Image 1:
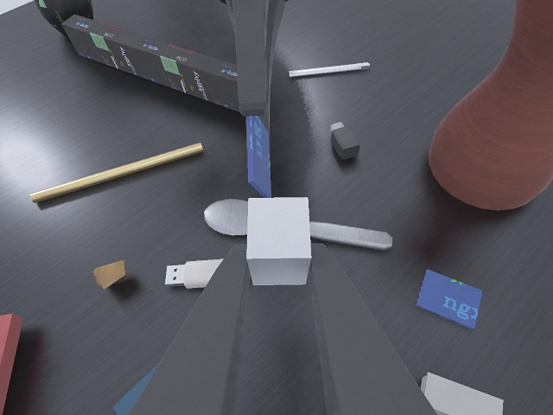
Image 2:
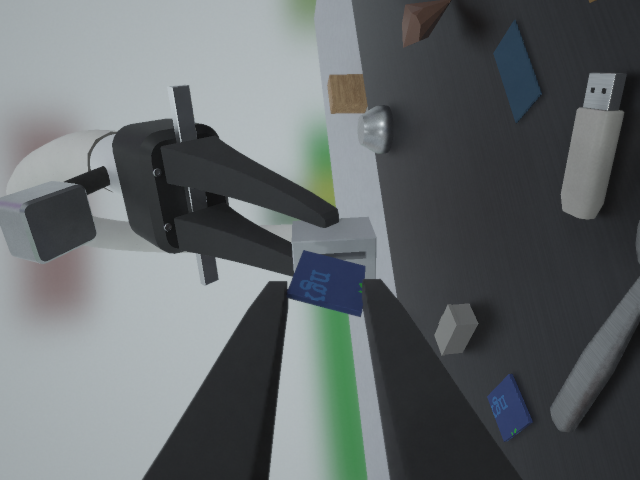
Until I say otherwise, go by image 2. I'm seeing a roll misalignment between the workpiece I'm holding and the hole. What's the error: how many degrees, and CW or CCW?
15° CW
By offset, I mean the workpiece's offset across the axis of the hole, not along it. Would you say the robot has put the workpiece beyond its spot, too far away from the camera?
No
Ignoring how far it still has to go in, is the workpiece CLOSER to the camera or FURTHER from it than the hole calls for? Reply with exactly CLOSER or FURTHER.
CLOSER
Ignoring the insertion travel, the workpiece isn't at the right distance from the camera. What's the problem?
It's too close to the camera.
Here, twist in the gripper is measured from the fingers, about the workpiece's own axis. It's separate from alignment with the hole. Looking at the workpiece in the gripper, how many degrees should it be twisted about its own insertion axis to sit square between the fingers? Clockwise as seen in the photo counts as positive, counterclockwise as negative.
-14°
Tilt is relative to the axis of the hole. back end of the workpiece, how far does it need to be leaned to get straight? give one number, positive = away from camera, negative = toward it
+3°
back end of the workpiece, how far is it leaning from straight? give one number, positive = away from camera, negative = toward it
-3°
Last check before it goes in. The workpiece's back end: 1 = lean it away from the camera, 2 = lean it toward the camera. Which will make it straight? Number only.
1
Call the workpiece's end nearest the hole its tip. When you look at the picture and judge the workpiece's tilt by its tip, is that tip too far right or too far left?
The tip is too far right.
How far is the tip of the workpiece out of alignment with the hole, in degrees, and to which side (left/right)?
9 degrees, right
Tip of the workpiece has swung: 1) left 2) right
2
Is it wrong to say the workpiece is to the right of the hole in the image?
Yes
